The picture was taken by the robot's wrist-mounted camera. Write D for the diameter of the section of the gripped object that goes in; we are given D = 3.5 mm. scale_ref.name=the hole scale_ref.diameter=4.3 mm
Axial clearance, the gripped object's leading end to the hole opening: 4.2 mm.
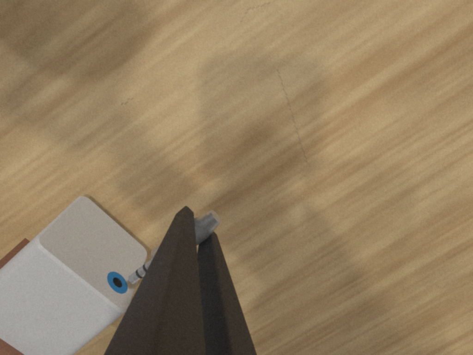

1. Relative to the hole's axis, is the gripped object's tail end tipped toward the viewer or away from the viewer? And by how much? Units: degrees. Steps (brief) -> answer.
Tip at (130, 280)
30 mm back along its center line: (193, 233)
If it were straight, that would be at (191, 229)
The difference has a component of 0.7 px toward the viewer
At about 1.03 px/mm, that's 0.7 / 1.03 = 0.7 mm
Its tail end leans asin(0.7 / 30) = 1° that way, so its tip points away from the viewer
So: Toward, 1°
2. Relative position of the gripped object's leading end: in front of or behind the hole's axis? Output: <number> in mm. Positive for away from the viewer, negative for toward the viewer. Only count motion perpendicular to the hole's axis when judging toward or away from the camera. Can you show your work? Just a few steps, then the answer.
Tip at (130, 280), hole at (117, 282)
Gap along the axis ≈ 4.2 mm
Pushed straight in, it lands at (122, 287)
Its miss has a component of 0.8 px away from the viewer
Scale that way ≈ 1.7 px/mm
Offset = 0.8 / 1.7 = 0.5 mm
So: 0.5
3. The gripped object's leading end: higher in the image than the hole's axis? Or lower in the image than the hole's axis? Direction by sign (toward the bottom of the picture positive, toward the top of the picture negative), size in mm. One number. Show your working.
Tip at (130, 280), hole at (117, 282)
Gap along the axis ≈ 4.2 mm
Pushed straight in, it lands at (122, 287)
Its miss has a component of 6.9 px toward the bottom of the picture
Scale that way ≈ 2.75 px/mm
Offset = 6.9 / 2.75 = 2.5 mm
So: 2.5
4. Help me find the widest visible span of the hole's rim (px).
12 px
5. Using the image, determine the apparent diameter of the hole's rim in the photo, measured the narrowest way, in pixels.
7 px
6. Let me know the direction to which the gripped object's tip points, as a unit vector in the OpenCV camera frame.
[-0.78, 0.59, 0.18]
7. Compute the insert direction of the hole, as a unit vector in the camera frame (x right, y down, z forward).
[-0.76, 0.64, 0.16]
